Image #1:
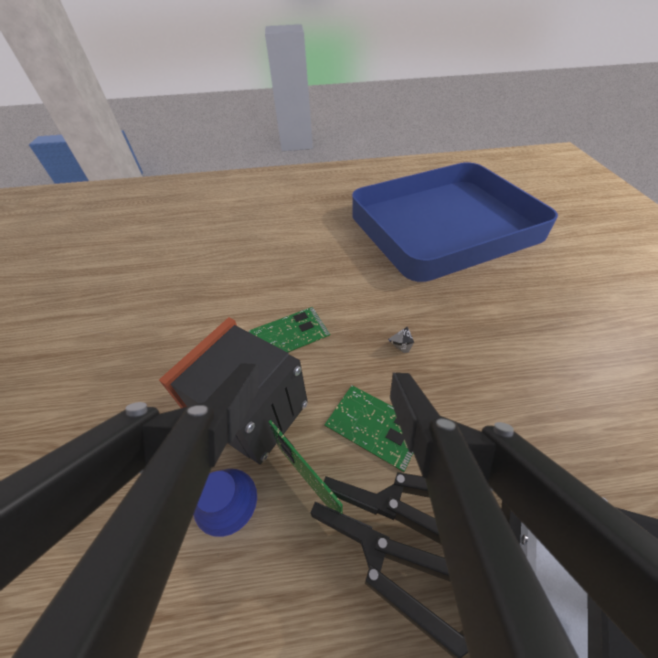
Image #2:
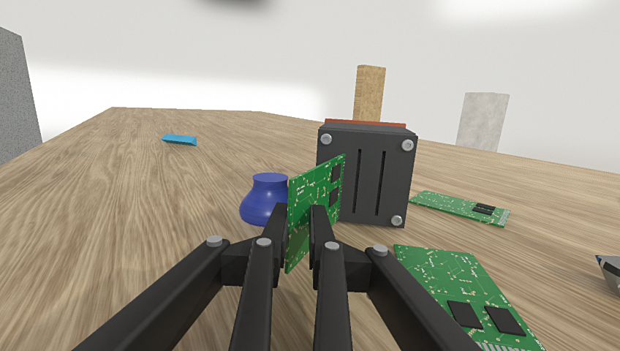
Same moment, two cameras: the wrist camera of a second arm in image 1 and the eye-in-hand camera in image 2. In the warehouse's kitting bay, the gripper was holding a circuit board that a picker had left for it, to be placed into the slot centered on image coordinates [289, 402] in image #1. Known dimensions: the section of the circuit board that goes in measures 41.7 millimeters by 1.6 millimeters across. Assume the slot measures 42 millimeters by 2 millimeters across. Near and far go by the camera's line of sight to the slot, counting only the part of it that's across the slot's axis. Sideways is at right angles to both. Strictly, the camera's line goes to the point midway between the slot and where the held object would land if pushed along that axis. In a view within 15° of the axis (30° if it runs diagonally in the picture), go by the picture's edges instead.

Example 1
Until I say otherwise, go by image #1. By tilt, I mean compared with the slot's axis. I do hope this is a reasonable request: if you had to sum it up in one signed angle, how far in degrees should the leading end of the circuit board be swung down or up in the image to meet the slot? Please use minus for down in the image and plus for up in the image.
-15°

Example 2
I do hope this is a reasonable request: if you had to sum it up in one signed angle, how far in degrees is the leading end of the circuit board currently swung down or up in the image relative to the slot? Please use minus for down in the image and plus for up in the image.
+15°

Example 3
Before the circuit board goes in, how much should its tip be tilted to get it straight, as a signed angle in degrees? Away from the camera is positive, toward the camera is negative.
-5°

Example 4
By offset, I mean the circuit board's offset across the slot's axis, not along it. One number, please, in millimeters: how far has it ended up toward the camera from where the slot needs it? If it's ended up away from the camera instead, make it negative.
+4.5 mm

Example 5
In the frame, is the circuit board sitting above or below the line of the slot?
Below

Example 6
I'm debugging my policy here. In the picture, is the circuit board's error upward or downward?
Downward
